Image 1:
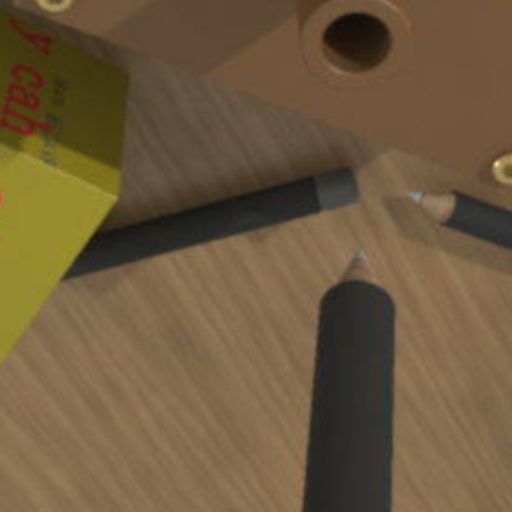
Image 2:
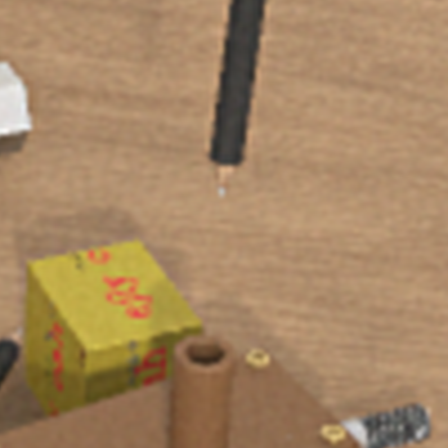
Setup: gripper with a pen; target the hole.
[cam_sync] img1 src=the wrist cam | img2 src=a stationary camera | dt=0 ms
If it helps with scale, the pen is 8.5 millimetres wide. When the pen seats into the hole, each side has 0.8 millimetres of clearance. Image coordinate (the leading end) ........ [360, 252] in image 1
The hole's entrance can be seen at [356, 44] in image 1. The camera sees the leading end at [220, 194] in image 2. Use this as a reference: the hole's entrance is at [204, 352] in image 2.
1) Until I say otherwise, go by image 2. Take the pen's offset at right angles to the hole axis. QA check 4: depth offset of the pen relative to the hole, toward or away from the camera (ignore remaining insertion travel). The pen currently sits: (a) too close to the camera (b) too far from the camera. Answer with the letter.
b

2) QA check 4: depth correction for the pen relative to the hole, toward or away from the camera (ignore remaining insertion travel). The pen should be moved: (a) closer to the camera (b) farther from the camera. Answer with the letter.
a

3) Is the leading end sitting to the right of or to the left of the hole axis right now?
Right

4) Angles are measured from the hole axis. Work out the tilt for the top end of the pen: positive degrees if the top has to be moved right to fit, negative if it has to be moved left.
-3.4°

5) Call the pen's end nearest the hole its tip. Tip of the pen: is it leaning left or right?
Left.

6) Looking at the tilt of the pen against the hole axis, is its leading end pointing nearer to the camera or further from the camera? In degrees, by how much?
5.4° nearer

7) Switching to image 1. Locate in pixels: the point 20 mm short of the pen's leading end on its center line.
[354, 370]

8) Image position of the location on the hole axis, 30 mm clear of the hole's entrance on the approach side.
[374, 164]

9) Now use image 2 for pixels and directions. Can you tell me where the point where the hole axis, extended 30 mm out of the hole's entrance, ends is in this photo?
[211, 257]

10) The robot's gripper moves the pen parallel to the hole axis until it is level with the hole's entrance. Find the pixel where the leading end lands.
[209, 345]

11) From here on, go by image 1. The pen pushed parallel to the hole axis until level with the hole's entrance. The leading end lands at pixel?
[334, 47]
